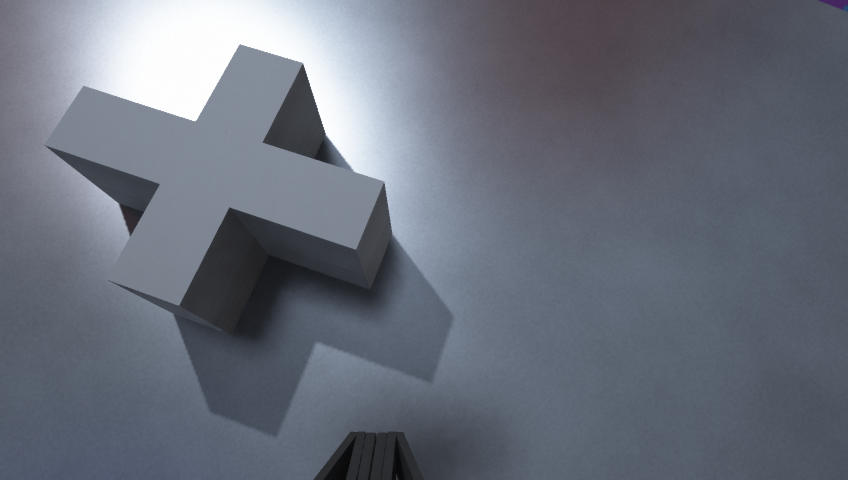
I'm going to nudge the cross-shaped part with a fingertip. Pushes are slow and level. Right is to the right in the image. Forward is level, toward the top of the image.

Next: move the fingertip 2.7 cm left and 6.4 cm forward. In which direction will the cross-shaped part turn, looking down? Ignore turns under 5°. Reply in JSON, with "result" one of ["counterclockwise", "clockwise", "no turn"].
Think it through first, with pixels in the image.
The push goes from (377, 450) to (276, 179).
In the image, it goes mostly up.
The center of mass is at (235, 193). Projected to the push's height, it's at (231, 188).
The push's line passes right of the center of mass.
Pushing up, right of the center of mass, turns it counterclockwise.
Answer: {"result": "counterclockwise"}

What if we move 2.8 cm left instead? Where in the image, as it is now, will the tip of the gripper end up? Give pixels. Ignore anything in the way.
(246, 450)

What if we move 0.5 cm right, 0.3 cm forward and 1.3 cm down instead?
(403, 437)
